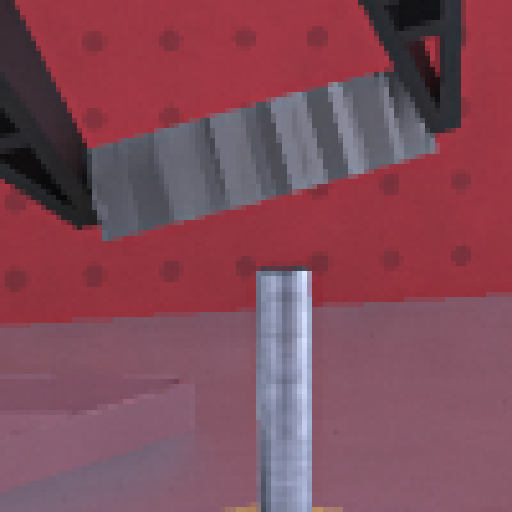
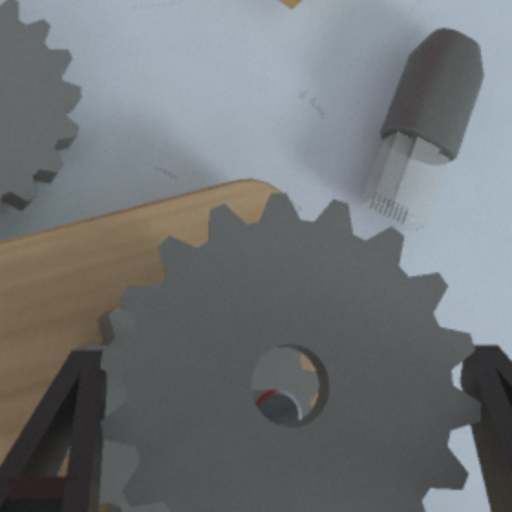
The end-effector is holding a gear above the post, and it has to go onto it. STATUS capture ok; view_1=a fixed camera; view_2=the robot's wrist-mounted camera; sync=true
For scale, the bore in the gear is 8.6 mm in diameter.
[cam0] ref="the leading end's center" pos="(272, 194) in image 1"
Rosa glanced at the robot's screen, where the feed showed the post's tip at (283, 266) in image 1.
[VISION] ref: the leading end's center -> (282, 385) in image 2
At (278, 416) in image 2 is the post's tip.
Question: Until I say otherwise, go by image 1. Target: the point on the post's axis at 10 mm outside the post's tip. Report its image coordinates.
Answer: (283, 184)
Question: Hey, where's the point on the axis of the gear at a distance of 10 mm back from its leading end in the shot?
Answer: (252, 116)
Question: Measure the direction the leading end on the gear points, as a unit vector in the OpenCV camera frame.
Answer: [0.26, 0.96, -0.05]
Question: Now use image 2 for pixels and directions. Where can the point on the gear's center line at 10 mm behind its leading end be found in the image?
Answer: (289, 385)
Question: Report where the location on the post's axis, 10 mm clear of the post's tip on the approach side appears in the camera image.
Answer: (305, 417)
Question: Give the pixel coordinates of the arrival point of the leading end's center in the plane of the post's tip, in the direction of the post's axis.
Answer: (261, 385)
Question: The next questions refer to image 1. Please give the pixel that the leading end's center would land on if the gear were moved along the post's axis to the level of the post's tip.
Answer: (272, 263)
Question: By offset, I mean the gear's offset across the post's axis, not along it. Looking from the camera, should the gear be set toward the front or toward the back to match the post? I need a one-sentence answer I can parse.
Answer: It should be set toward the front.
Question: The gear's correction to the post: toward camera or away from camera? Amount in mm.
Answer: Toward camera, 4.0 mm.
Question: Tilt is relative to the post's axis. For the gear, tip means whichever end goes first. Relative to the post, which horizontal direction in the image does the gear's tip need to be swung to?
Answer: Left
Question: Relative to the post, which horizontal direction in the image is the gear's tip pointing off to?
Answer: Right
